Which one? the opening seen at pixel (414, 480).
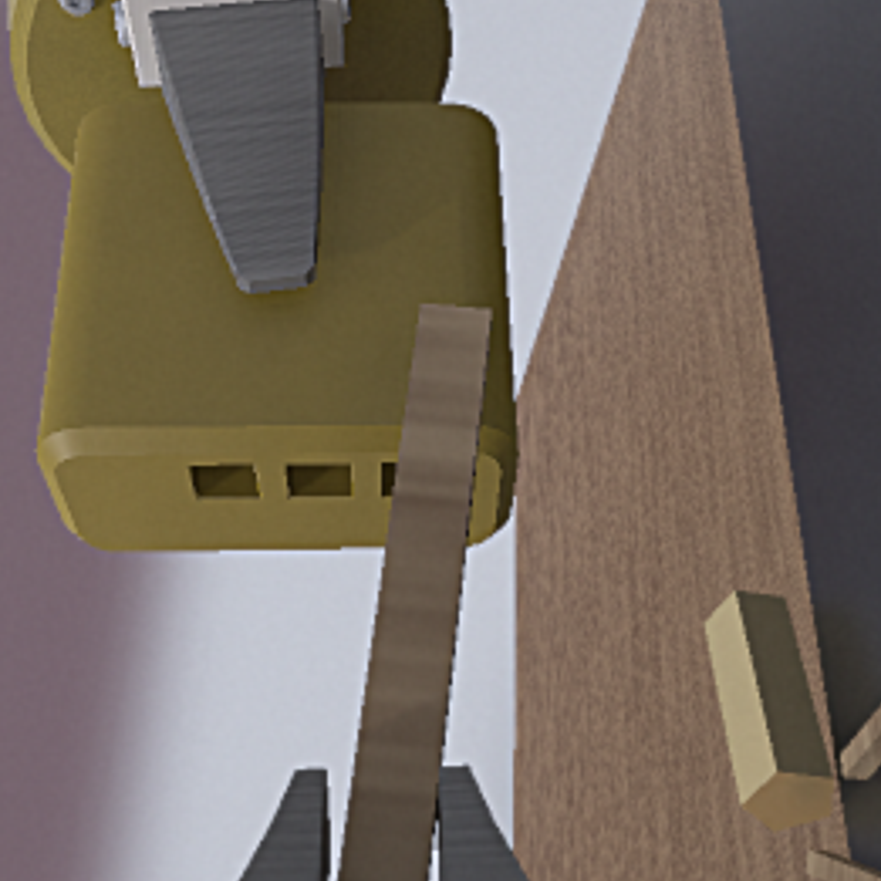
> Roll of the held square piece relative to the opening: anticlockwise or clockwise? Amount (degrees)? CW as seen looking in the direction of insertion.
Anticlockwise, 1°

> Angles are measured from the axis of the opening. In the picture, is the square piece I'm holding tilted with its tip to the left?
No

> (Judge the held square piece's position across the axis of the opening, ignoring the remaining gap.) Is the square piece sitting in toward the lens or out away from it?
in

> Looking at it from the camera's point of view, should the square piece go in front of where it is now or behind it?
behind

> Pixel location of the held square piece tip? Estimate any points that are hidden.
(455, 328)

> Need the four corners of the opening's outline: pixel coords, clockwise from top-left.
(382, 464), (446, 463), (445, 496), (383, 497)

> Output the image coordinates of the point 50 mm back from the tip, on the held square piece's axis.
(397, 777)

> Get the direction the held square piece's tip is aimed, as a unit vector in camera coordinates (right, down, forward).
[0.10, -0.86, 0.49]

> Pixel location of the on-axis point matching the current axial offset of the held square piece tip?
(414, 485)

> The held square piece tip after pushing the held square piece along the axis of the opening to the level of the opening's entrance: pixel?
(455, 323)
